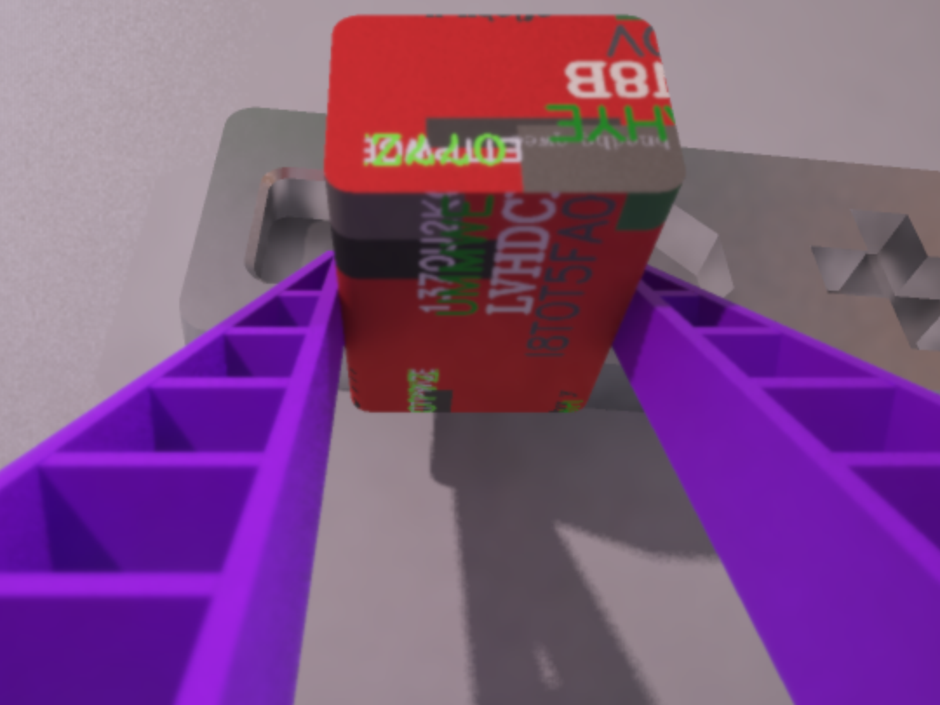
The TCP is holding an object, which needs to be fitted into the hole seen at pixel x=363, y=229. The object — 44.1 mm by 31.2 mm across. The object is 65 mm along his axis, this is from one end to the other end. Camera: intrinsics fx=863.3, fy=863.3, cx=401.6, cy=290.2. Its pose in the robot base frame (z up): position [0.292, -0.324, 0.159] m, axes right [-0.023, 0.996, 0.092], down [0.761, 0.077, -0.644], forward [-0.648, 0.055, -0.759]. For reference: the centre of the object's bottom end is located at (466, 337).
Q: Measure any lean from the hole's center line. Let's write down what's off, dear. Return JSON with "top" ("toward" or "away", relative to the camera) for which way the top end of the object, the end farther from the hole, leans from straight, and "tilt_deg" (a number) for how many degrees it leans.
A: {"top": "toward", "tilt_deg": 9}
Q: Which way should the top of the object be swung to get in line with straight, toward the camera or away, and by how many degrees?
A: Away from the camera, 9°
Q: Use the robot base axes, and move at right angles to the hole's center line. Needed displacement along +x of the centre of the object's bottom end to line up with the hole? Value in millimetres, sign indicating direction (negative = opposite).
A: -38
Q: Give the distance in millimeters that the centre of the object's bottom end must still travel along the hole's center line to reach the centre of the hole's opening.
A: 11 mm
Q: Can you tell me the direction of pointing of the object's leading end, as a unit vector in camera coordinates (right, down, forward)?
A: [0.00, 0.53, 0.85]
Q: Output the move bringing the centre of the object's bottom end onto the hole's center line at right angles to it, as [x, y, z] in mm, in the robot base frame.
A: [-37.7, -21.3, 0.0]
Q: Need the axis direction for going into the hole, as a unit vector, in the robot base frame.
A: [0.00, 0.00, -1.00]
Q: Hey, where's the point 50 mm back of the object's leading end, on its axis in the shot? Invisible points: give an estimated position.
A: (489, 169)
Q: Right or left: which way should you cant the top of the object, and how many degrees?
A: Right, 4 degrees
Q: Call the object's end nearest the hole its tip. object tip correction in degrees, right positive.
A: -4
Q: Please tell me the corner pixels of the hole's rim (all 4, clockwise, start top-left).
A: (270, 170), (463, 187), (465, 293), (250, 275)
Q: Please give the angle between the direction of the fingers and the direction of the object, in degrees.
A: 50°
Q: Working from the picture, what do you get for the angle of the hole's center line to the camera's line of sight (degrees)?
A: 44°
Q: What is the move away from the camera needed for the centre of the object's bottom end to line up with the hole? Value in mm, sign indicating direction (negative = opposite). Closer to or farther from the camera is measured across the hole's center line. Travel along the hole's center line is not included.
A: 35
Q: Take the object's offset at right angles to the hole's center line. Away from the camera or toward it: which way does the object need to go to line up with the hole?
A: away
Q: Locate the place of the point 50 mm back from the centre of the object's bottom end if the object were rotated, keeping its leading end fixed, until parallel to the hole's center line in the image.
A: (517, 134)
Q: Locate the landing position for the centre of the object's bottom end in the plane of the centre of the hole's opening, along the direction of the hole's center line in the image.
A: (458, 370)
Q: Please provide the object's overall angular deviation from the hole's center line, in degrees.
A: 10°
